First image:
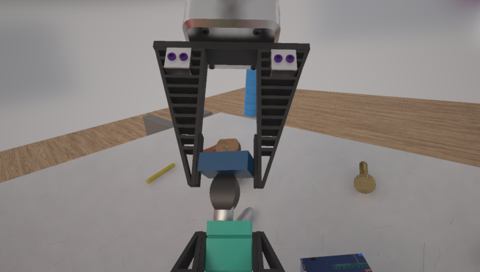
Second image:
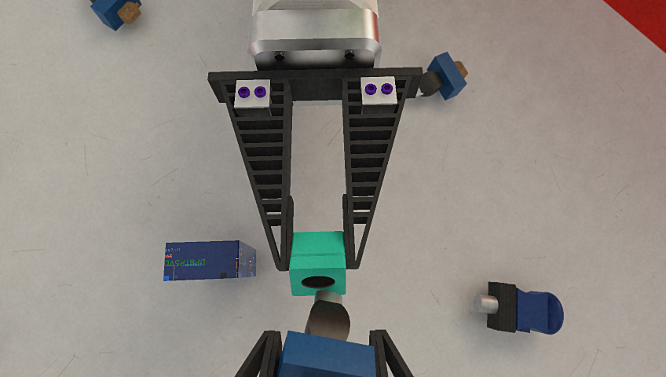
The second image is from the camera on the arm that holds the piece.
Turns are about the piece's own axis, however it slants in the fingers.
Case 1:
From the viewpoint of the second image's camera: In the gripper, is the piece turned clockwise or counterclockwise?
Clockwise
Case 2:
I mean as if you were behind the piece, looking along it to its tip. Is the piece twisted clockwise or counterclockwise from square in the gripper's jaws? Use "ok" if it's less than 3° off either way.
Clockwise
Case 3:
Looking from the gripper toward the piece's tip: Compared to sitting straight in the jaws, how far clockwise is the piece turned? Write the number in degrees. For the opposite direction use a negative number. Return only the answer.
15
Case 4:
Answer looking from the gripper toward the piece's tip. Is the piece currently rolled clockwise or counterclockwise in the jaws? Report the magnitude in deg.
Clockwise, 15°
